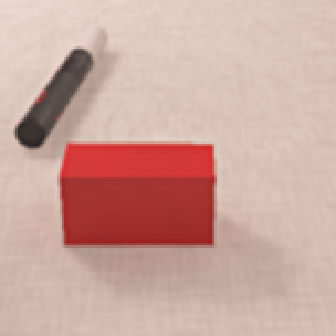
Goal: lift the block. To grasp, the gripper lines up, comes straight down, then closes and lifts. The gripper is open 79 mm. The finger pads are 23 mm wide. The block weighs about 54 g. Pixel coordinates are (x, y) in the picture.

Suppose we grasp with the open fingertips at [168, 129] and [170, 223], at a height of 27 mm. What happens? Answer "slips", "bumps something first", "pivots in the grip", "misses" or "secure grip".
secure grip
